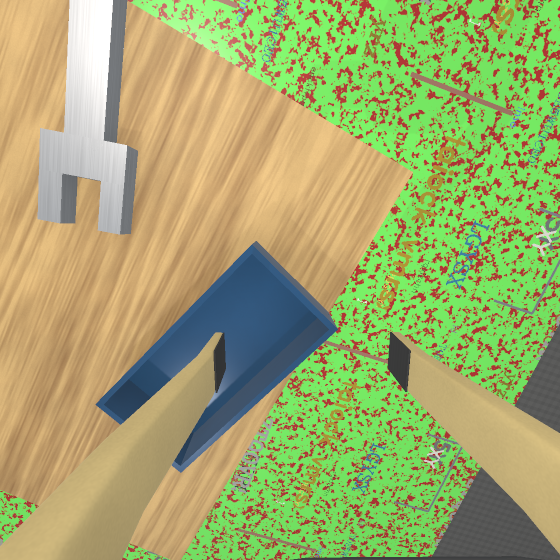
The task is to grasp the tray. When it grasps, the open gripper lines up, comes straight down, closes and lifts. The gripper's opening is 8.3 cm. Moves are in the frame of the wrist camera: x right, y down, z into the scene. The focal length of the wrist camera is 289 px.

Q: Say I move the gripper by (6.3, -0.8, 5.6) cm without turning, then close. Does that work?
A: No

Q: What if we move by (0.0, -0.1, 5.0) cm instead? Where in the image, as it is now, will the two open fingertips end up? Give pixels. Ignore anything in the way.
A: (239, 331) and (360, 331)

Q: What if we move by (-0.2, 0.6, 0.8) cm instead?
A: (224, 359) and (379, 358)
